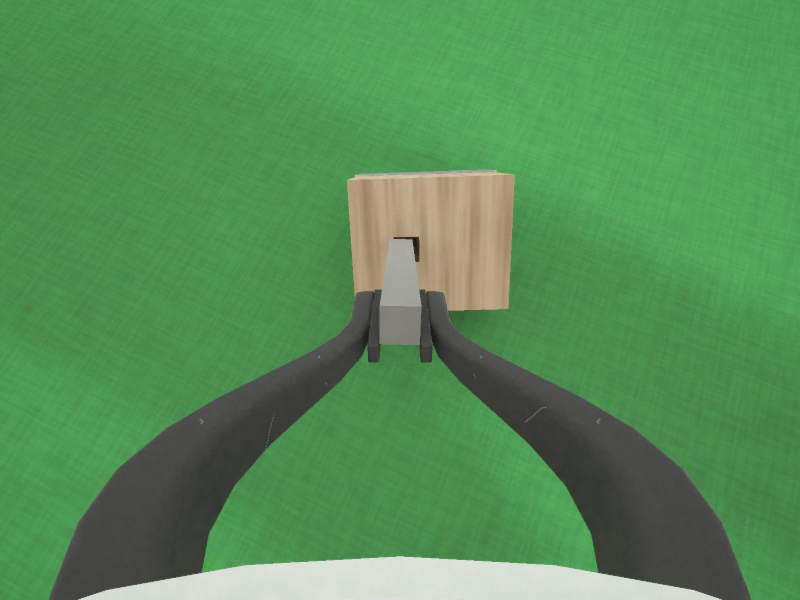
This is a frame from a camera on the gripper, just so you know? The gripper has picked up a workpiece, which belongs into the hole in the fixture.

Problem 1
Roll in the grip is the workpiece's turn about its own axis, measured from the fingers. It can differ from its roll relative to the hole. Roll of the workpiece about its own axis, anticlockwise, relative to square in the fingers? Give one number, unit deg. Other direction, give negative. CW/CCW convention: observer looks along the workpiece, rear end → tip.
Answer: -1

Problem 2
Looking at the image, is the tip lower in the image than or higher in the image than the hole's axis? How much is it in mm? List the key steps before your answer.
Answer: Tip at (400, 250), hole at (406, 250)
Gap along the axis ≈ 0.2 mm
Pushed straight in, it lands at (400, 250)
Its miss has a component of 0.2 px toward the bottom of the picture
Scale that way ≈ 2.56 px/mm
Offset = 0.2 / 2.56 = 0.1 mm
So: Lower, 0.1 mm

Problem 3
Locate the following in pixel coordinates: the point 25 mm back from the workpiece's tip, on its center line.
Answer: (400, 265)

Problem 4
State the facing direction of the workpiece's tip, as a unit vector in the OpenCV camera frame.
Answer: [0.00, -0.31, 0.95]

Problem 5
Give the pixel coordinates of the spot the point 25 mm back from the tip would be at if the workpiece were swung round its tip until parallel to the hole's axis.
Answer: (400, 265)
